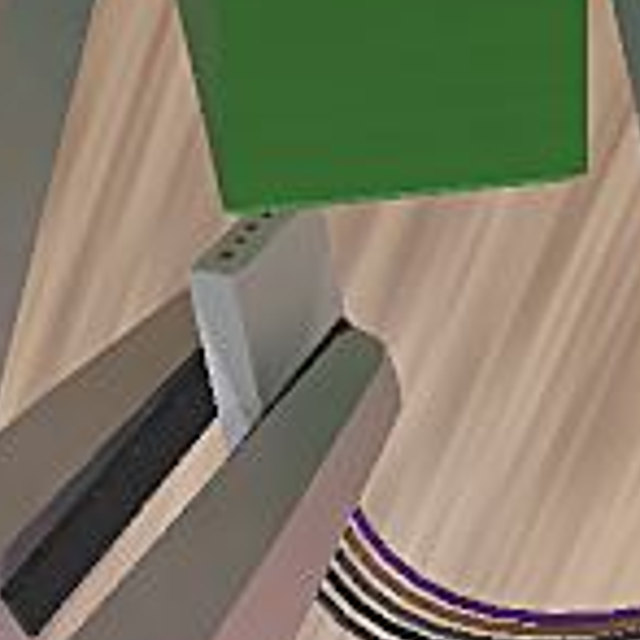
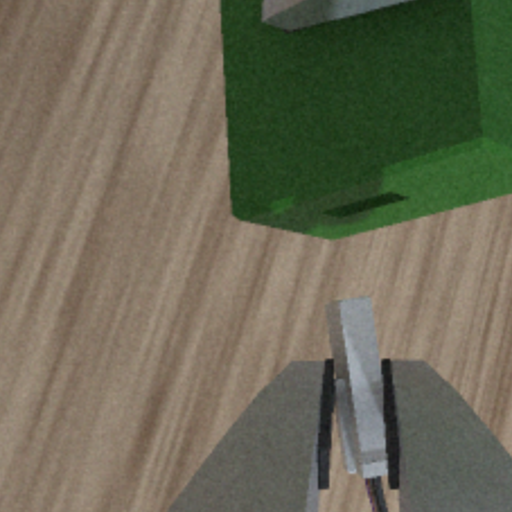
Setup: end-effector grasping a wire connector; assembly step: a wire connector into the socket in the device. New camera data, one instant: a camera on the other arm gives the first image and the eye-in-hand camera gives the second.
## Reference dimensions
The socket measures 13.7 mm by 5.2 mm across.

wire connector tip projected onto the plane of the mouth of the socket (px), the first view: [248, 53]
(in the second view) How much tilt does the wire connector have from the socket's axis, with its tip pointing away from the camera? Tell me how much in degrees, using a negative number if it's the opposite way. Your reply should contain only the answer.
-9
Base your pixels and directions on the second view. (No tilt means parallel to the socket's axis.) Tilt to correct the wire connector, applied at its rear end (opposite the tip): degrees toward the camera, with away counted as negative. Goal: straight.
9°
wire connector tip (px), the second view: [346, 299]
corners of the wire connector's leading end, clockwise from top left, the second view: [324, 303], [338, 300], [370, 295], [352, 299]
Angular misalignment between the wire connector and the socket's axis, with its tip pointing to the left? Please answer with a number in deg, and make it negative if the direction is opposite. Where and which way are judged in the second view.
4
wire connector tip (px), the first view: [253, 226]
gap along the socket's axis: 0.0148 m
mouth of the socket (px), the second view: [364, 205]
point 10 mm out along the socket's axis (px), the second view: [368, 270]
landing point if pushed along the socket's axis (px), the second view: [339, 200]
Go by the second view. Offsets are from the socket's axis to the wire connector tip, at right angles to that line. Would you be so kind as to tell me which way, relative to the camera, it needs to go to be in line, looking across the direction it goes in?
Away from the camera
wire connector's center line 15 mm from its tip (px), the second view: [361, 401]
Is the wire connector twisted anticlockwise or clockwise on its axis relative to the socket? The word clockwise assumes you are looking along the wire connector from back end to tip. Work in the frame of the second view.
anticlockwise
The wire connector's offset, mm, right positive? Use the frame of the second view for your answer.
-3.6 mm
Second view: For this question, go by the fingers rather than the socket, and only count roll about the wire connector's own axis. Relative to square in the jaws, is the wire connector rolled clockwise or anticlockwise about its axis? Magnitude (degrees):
11° clockwise
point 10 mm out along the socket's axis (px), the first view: [316, 168]
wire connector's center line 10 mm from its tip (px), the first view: [277, 333]
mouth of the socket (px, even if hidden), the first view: [313, 51]
